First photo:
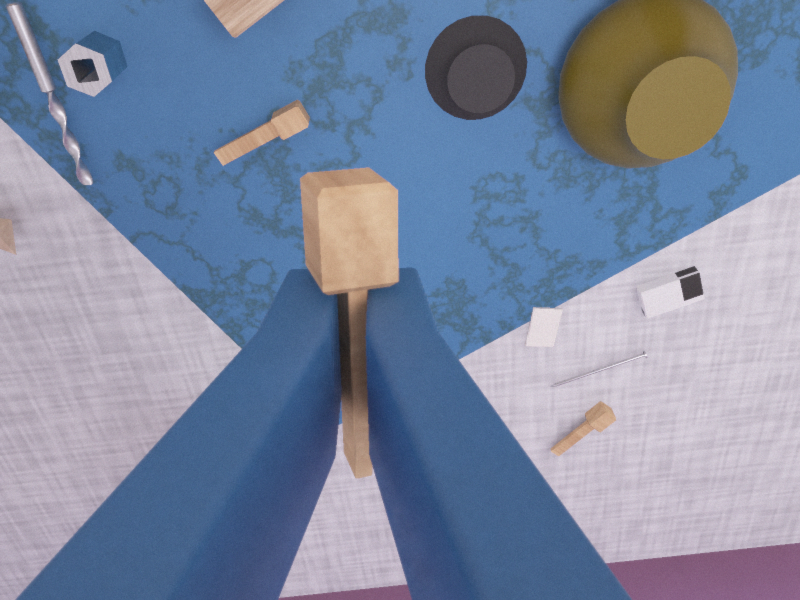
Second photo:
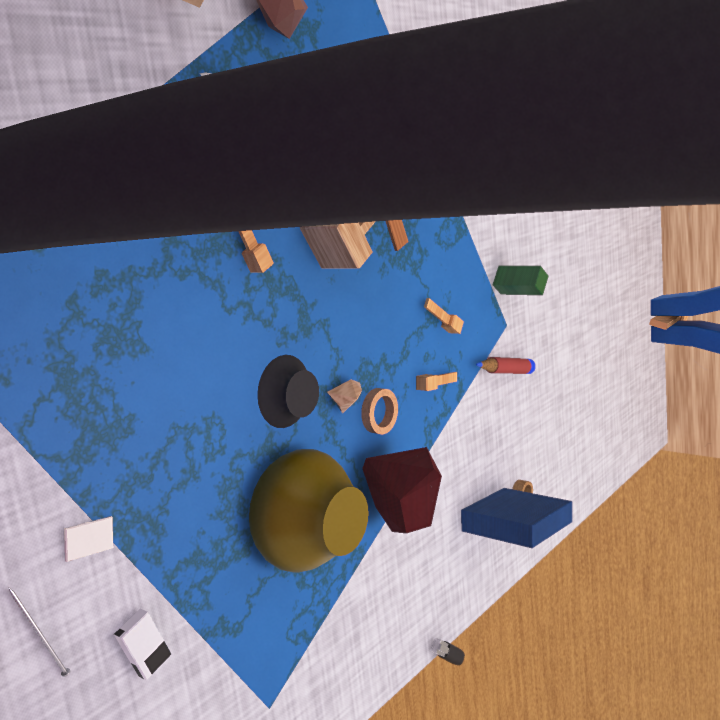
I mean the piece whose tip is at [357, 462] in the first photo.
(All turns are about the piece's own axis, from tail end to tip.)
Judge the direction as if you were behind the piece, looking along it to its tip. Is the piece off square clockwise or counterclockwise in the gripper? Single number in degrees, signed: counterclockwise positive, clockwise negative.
18
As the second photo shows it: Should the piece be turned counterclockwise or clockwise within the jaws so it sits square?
counterclockwise
